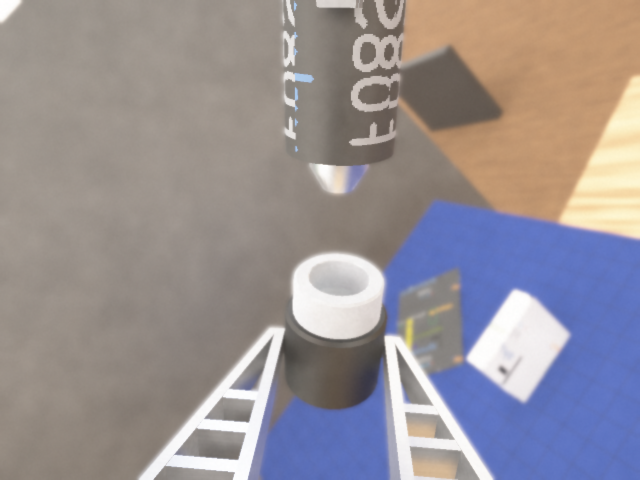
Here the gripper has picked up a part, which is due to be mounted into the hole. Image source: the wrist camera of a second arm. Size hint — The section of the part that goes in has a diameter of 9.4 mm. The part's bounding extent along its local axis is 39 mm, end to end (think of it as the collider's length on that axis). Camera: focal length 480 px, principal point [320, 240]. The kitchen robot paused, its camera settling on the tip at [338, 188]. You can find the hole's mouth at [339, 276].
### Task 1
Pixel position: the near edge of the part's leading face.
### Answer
[337, 193]

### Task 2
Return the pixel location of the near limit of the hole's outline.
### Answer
[338, 295]

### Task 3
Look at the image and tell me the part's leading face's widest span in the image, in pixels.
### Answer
32 px

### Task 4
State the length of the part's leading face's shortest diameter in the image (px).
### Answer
11 px

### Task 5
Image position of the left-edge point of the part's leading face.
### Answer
[322, 187]

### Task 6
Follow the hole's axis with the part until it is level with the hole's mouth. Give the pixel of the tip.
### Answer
[331, 272]

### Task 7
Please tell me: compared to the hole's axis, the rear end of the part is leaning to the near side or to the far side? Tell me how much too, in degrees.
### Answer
Far side, 5 degrees

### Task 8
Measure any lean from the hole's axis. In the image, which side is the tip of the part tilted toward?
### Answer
Right

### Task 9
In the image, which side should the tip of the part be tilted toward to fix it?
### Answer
Left

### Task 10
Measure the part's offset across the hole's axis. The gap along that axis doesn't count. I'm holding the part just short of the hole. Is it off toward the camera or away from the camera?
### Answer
It's off away from the camera.
